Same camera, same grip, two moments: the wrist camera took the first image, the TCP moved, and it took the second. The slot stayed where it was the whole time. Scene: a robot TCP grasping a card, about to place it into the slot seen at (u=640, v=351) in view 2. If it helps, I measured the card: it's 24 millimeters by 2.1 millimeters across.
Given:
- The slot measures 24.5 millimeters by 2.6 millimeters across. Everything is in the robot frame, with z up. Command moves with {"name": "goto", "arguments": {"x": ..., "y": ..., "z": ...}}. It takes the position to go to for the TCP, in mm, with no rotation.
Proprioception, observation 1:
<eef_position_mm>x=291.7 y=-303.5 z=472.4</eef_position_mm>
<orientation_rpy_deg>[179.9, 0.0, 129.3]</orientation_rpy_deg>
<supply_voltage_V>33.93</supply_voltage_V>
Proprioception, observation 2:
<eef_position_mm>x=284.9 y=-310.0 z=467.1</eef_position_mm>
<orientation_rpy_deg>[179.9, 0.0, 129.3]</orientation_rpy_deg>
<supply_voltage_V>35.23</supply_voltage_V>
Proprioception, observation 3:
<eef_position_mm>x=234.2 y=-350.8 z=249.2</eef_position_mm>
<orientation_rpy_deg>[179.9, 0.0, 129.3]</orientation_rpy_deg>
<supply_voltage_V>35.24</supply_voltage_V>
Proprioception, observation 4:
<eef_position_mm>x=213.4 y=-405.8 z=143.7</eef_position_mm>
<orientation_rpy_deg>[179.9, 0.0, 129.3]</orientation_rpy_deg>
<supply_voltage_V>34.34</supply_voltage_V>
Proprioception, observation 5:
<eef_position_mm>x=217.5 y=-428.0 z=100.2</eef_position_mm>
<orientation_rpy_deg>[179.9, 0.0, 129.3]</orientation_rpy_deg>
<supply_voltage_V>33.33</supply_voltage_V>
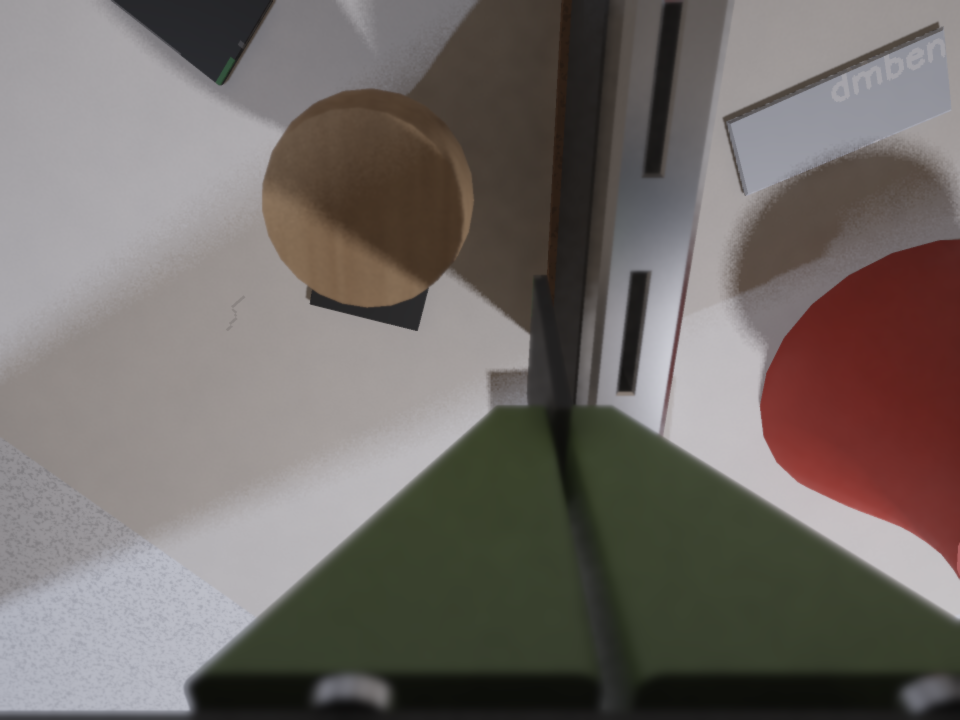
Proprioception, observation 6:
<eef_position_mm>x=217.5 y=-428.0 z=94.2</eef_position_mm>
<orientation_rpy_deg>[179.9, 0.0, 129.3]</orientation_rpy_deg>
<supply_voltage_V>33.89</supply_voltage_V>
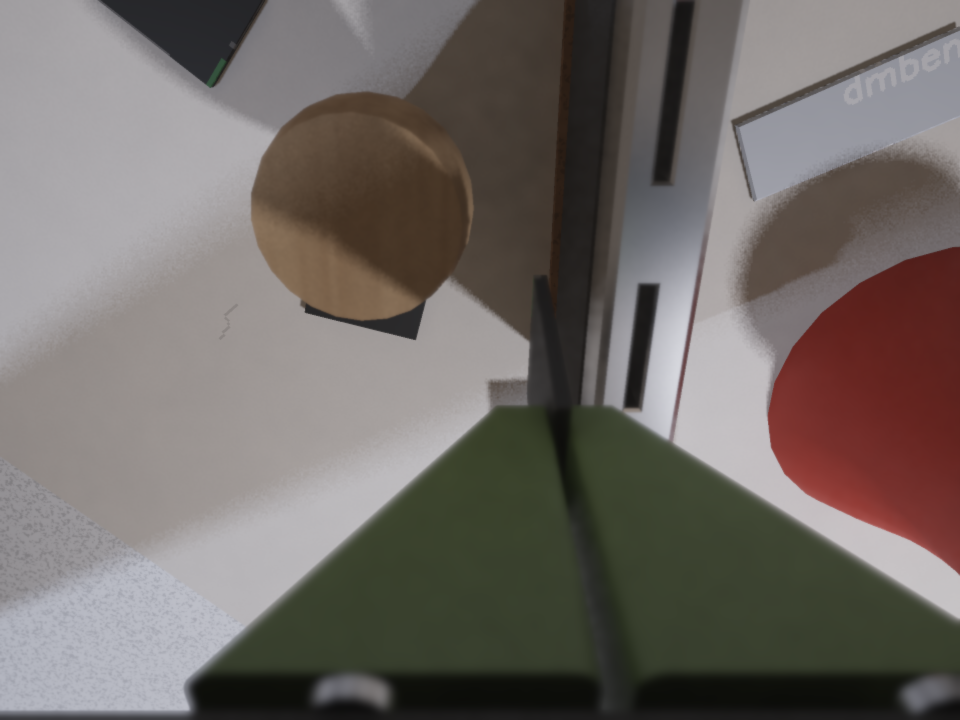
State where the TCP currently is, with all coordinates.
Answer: x=217.5 y=-428.0 z=94.2
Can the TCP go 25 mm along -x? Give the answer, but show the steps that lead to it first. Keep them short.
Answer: Now at x=217.5 y=-428.0 z=94.2
Move by x=-25.0 y=0.0 z=0.0
x: 217.5 - 25.0 = 192.5
y: -428.0 + 0.0 = -428.0
z: 94.2 + 0.0 = 94.2
Final answer: {"name": "goto", "arguments": {"x": 192.5, "y": -428.0, "z": 94.2}}
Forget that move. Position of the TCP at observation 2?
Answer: x=284.9 y=-310.0 z=467.1
